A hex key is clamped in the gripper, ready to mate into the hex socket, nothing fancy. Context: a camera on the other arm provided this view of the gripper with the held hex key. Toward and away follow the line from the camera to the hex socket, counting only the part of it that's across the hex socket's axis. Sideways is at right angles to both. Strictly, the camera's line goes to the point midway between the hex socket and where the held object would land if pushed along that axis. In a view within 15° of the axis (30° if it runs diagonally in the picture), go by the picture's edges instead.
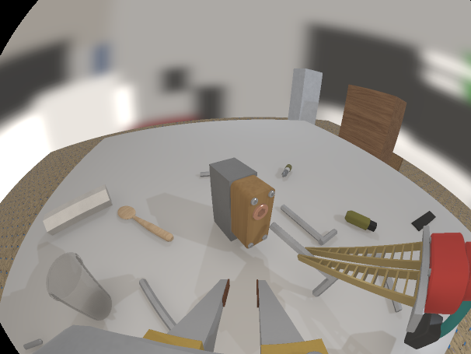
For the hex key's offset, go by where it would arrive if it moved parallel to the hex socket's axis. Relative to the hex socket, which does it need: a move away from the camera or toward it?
toward

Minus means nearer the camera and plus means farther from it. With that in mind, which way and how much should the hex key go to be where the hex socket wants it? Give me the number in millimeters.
-25.6 mm

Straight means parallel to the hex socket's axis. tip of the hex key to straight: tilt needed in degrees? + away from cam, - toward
+11°

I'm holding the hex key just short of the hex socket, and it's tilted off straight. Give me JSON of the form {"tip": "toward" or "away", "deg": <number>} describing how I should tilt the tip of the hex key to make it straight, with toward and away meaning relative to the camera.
{"tip": "away", "deg": 11}

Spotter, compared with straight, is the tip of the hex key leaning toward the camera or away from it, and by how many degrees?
Toward the camera, 11°

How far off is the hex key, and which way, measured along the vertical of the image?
2.5 mm toward the bottom

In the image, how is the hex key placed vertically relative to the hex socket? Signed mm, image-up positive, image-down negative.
-2.5 mm

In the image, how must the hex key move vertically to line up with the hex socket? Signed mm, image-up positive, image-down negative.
+2.5 mm
